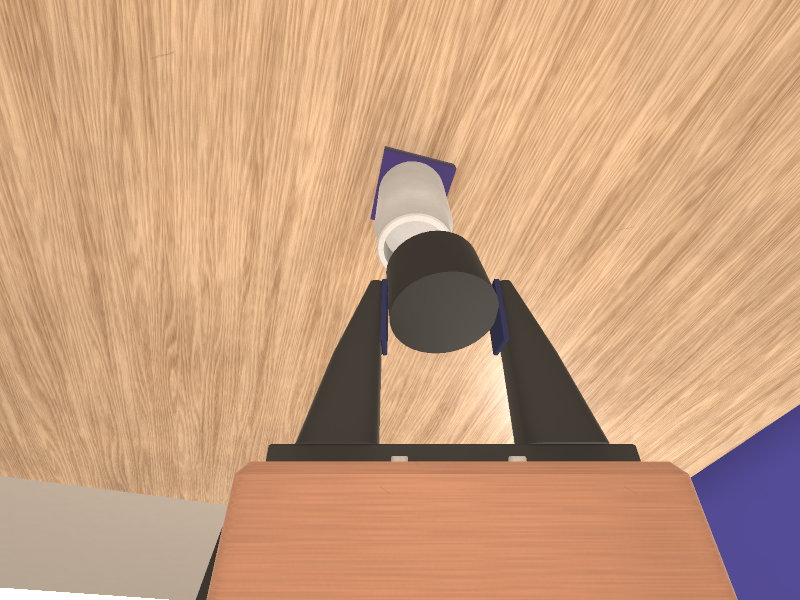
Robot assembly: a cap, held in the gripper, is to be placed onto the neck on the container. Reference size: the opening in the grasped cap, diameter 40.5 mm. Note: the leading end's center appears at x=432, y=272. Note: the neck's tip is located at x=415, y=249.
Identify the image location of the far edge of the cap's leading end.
x=435, y=306

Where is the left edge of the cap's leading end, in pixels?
x=386, y=279

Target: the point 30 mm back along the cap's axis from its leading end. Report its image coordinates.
x=443, y=314

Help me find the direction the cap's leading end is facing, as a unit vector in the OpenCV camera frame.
[-0.07, -0.64, 0.77]

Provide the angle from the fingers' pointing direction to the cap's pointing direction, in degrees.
21 deg

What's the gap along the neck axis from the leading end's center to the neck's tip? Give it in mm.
18.2 mm

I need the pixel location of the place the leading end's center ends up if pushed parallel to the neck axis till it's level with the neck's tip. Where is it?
x=429, y=251

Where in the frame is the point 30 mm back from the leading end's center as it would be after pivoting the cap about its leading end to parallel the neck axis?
x=438, y=315

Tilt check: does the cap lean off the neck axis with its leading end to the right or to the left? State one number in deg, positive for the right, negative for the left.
-4

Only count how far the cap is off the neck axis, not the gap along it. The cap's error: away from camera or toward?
Away from the camera.

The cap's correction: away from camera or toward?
Toward the camera.
